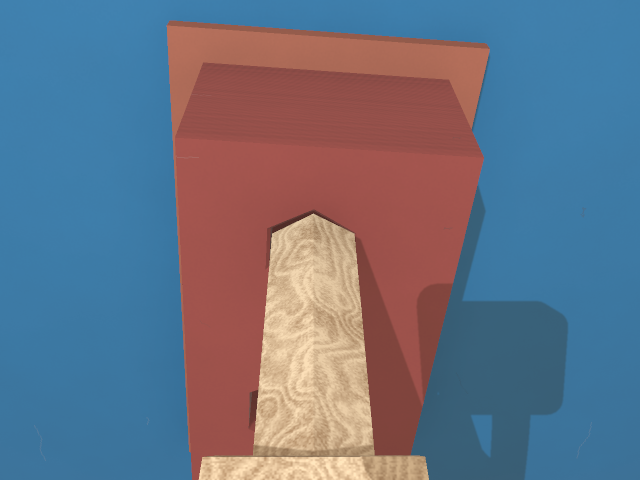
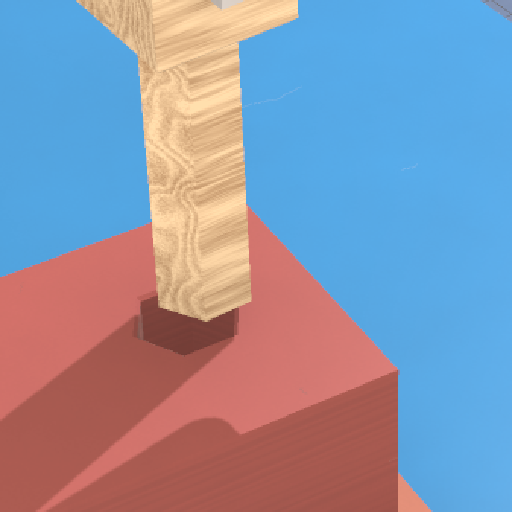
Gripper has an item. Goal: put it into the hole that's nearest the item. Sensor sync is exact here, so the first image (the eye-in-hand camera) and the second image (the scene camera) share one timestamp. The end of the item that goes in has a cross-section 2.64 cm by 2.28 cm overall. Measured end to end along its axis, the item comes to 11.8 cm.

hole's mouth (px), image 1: (310, 251)
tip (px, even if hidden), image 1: (313, 250)
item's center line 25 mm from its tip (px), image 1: (313, 308)
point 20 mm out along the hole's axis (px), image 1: (310, 295)
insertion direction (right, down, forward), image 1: [0.00, -0.57, 0.82]
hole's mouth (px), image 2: (186, 315)
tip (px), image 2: (204, 290)
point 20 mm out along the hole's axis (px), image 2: (182, 253)
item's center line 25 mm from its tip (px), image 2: (199, 211)
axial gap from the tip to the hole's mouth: 6 mm
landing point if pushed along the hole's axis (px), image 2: (205, 309)
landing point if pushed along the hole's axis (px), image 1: (313, 237)
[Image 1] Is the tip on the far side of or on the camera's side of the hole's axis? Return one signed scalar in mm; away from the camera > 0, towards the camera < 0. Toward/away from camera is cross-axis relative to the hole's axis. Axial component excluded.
-5
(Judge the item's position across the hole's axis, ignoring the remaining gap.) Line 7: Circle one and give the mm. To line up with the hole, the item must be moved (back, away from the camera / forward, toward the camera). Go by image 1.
Back, away from the camera, 5 mm
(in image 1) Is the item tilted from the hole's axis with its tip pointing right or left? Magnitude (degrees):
0°
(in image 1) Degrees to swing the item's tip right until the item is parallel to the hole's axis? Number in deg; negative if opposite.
0
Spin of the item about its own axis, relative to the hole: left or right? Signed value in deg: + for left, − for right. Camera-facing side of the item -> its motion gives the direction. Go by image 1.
4
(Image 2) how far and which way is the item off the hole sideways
5 mm right
